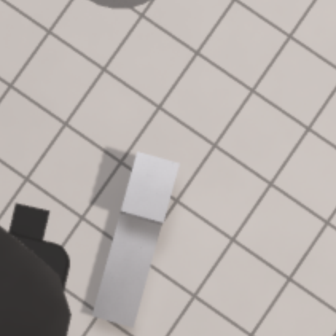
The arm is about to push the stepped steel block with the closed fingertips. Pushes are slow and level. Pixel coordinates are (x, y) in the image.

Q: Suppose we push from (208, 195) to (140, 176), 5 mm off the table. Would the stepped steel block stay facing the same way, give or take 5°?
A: No.
